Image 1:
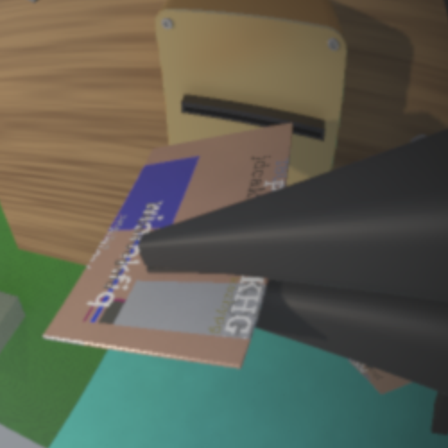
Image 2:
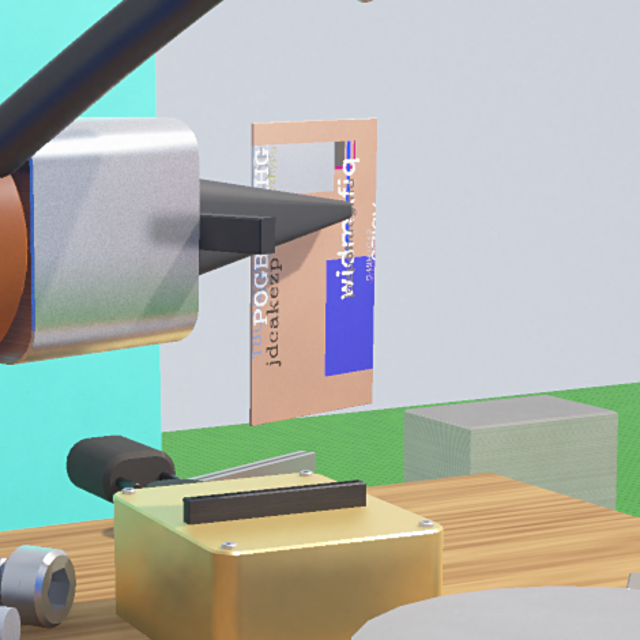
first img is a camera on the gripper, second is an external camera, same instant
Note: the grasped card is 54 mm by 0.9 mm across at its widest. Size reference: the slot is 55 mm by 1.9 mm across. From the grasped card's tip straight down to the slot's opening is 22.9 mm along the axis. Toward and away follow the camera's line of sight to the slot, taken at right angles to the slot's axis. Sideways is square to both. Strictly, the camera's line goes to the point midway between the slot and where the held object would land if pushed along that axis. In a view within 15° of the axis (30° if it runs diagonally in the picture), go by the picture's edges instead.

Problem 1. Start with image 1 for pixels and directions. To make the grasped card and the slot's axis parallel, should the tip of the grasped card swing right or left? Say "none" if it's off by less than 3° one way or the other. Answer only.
none
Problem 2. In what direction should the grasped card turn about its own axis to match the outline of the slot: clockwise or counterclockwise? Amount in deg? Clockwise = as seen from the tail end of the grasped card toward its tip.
Clockwise, 23°
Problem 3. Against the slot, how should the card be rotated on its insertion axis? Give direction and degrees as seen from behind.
Clockwise 23°
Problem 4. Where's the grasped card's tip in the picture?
(218, 136)
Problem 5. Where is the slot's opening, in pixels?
(252, 120)
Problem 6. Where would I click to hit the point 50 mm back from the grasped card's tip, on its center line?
(181, 239)
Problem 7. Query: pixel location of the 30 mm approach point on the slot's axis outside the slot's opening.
(243, 167)
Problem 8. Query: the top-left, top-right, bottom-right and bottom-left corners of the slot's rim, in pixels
(185, 106), (320, 132), (319, 137), (185, 111)
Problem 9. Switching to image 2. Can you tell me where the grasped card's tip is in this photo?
(312, 414)
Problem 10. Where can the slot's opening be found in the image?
(275, 489)
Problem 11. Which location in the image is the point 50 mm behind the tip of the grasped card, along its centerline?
(314, 245)
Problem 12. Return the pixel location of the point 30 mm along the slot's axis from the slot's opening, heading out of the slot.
(275, 390)
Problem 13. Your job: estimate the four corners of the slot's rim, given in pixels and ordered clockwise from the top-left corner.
(190, 497), (355, 480), (358, 481), (193, 498)
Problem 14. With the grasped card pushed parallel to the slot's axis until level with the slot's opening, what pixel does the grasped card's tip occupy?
(312, 489)
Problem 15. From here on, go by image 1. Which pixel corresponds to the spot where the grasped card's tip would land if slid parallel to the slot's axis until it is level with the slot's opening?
(227, 104)
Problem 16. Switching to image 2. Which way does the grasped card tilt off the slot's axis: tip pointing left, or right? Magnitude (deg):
Left, 1°
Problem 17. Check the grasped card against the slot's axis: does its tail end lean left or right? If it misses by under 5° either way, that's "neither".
neither
